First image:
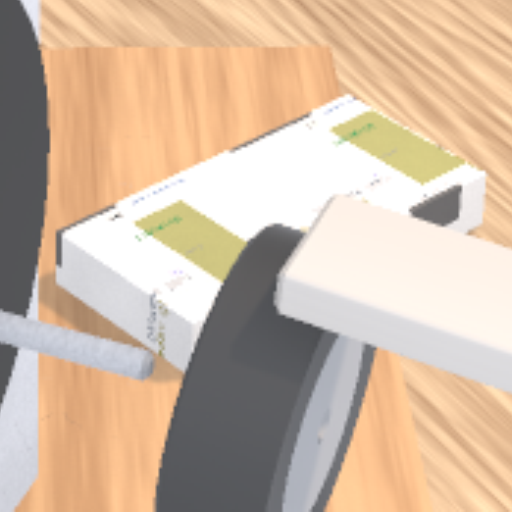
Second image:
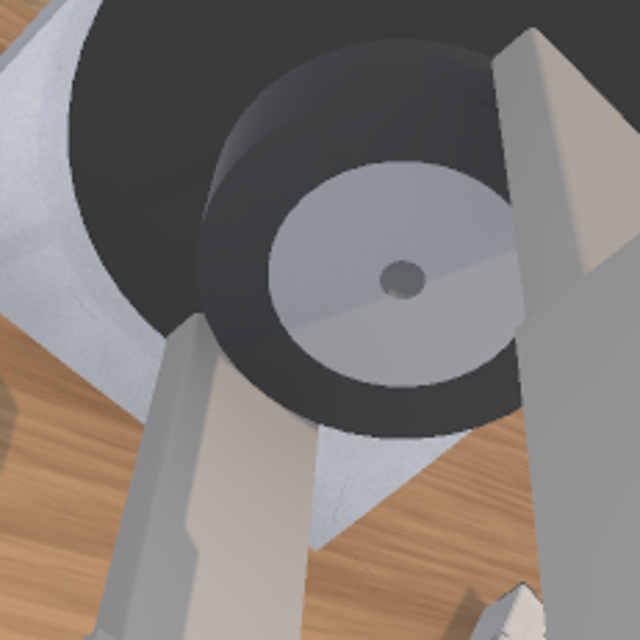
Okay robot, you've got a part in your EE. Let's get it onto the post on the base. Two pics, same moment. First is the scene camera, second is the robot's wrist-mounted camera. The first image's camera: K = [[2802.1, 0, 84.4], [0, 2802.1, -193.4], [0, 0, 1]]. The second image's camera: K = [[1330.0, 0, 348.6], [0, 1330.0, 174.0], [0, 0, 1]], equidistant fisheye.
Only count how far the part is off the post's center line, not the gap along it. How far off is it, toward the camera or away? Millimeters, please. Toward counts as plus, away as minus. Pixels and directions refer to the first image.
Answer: +5.8 mm

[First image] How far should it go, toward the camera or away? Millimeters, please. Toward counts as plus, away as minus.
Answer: -5.8 mm

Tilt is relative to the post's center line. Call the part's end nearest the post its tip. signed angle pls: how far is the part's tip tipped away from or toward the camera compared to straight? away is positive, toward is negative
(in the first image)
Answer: -3°

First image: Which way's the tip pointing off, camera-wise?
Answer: Toward the camera.

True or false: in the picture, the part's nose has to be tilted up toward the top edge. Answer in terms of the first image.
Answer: False
